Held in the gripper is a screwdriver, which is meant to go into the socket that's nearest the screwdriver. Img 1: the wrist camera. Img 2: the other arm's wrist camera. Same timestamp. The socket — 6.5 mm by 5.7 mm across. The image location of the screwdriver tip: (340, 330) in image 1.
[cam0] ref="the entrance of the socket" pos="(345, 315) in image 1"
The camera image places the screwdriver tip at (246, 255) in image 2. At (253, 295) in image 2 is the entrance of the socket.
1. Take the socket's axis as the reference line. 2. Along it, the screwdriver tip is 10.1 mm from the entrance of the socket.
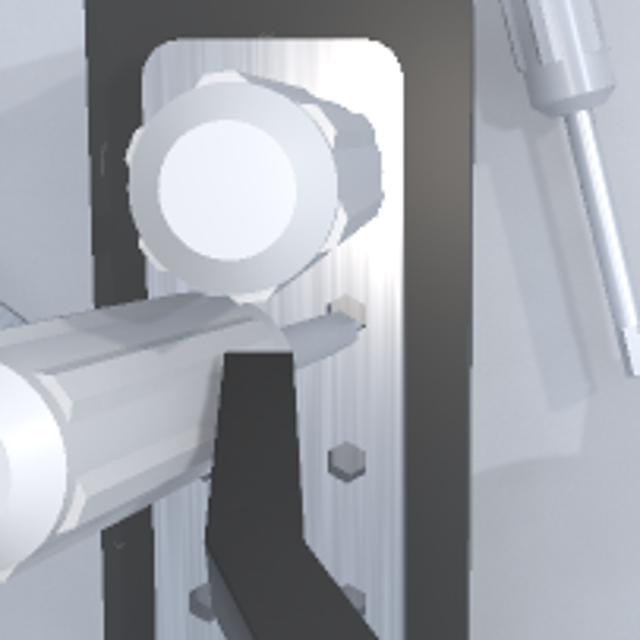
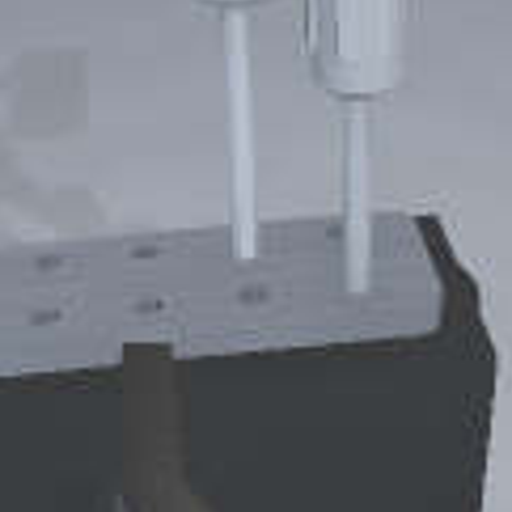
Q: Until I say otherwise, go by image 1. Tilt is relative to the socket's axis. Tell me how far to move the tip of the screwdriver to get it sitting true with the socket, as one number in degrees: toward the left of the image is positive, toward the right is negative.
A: 9°

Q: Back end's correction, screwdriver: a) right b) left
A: a

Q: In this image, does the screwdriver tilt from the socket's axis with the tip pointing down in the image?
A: Yes

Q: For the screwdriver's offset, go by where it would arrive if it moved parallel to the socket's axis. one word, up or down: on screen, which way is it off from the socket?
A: down
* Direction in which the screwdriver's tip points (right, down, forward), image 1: [0.20, -0.15, 0.97]

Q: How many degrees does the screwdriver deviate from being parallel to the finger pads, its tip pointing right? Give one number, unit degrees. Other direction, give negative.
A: +12
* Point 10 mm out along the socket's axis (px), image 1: (340, 323)
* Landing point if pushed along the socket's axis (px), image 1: (346, 322)
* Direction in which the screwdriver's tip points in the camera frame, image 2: [0.05, 0.86, 0.51]
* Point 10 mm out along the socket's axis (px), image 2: (251, 255)
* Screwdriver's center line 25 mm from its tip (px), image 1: (293, 346)
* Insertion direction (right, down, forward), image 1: [0.05, -0.18, 0.98]
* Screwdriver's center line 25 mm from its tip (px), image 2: (241, 139)
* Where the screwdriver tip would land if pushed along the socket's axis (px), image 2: (248, 296)

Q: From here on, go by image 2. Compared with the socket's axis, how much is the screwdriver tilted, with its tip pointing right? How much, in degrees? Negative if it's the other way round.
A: -1

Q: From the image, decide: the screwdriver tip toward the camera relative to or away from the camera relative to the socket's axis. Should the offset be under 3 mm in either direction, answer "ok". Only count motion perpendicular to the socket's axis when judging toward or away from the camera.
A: ok
